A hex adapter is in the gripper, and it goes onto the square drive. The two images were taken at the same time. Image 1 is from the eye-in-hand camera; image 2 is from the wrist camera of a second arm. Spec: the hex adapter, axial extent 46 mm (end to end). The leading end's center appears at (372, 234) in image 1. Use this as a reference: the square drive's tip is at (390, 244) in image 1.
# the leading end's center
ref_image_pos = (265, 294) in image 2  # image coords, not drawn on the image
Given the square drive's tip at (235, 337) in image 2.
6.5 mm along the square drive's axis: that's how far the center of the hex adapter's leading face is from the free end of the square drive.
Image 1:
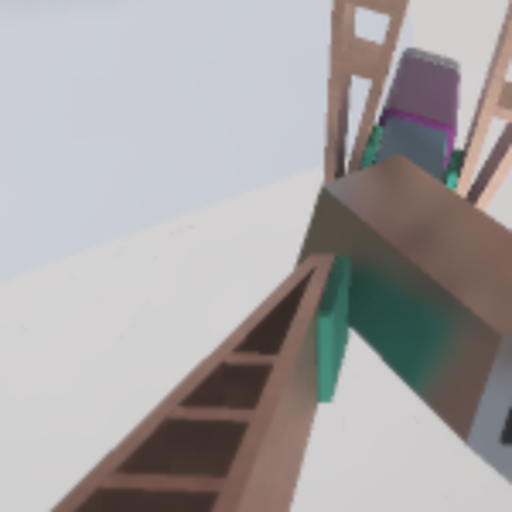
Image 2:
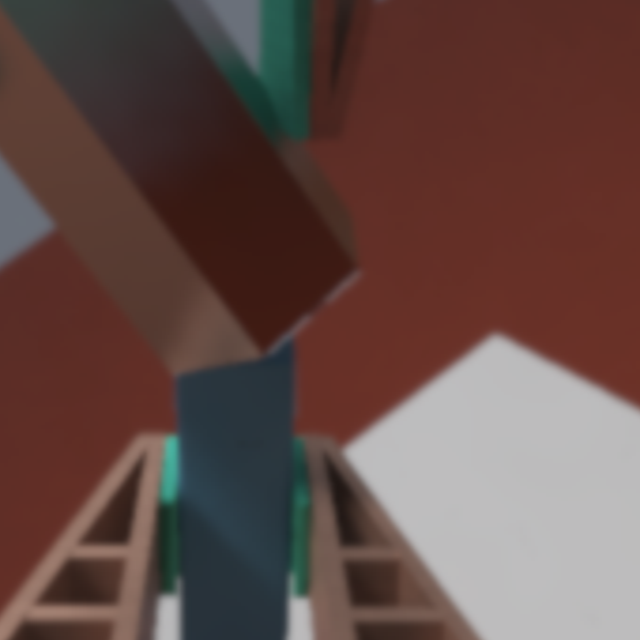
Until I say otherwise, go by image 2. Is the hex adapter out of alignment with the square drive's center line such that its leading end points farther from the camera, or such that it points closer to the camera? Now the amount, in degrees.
Farther, 3°
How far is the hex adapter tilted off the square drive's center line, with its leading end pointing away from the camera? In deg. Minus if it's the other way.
+3
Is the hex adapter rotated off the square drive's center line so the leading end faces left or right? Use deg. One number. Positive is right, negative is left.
+34
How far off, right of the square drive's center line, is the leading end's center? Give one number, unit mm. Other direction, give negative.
+3.2
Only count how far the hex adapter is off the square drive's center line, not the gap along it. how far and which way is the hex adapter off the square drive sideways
3.2 mm right
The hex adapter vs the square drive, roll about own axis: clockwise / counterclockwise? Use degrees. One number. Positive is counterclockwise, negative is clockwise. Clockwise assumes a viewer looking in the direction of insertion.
-3
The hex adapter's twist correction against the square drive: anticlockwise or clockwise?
The twist correction is anticlockwise.
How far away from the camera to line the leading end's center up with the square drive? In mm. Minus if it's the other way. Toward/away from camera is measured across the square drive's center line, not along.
+3.0
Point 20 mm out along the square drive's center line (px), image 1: (379, 295)
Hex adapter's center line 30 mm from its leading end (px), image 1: (484, 329)
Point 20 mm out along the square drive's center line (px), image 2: (236, 163)
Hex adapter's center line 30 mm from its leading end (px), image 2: (97, 64)
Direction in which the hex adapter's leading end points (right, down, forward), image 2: [0.55, 0.76, 0.34]
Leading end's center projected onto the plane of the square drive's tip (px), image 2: (264, 350)
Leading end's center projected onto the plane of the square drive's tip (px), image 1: (376, 220)
